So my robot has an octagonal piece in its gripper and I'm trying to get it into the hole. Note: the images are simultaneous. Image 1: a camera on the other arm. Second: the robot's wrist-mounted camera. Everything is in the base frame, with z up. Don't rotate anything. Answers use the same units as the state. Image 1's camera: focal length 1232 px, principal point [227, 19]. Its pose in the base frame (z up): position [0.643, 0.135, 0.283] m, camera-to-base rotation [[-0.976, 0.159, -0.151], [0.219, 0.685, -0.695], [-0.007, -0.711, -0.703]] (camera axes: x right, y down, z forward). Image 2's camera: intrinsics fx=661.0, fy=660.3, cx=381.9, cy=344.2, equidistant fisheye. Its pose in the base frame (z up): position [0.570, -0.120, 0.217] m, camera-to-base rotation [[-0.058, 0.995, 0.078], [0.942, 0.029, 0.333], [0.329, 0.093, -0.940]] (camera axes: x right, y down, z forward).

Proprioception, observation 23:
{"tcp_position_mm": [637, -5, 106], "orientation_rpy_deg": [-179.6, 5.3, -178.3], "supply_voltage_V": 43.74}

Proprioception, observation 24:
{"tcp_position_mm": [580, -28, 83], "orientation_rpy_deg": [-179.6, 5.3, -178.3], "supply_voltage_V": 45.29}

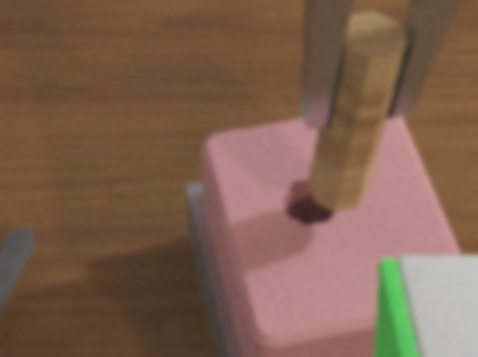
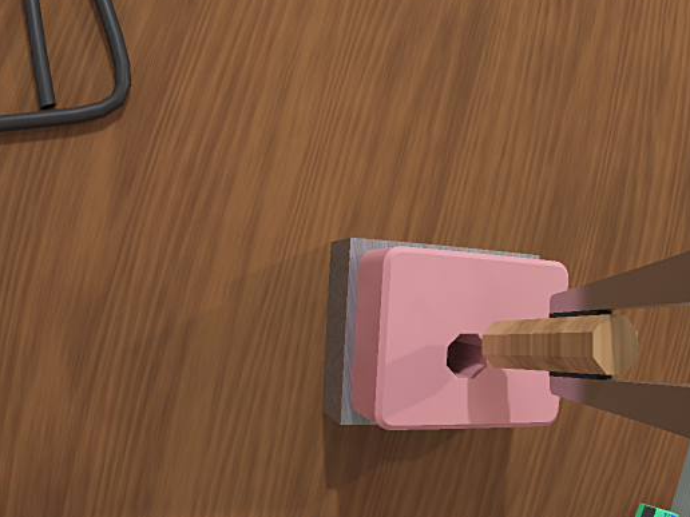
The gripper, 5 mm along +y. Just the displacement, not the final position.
[0, 5, 0]

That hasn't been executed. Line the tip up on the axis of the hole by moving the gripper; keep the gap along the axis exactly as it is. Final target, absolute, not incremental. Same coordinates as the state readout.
[585, -33, 83]
